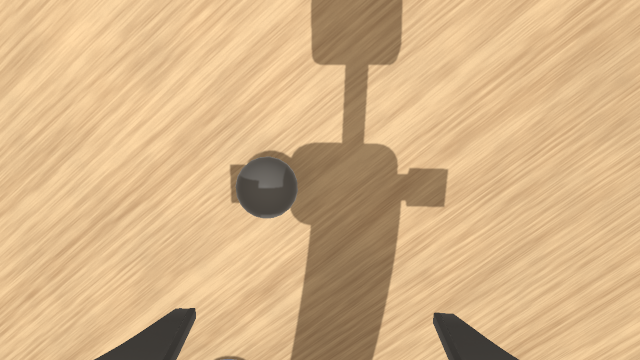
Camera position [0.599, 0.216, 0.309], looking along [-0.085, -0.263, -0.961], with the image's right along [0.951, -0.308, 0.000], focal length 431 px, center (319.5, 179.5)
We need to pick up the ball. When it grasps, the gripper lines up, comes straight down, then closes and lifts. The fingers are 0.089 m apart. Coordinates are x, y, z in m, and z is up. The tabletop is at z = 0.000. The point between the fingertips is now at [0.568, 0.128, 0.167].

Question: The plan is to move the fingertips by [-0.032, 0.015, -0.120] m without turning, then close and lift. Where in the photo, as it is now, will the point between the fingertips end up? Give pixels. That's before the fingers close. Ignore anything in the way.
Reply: [262, 200]

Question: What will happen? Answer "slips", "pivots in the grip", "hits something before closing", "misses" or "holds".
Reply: misses

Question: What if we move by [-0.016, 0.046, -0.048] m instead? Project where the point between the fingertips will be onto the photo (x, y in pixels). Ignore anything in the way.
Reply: [250, 180]

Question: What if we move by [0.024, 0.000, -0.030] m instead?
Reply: [368, 260]

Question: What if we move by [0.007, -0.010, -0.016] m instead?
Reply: [338, 306]
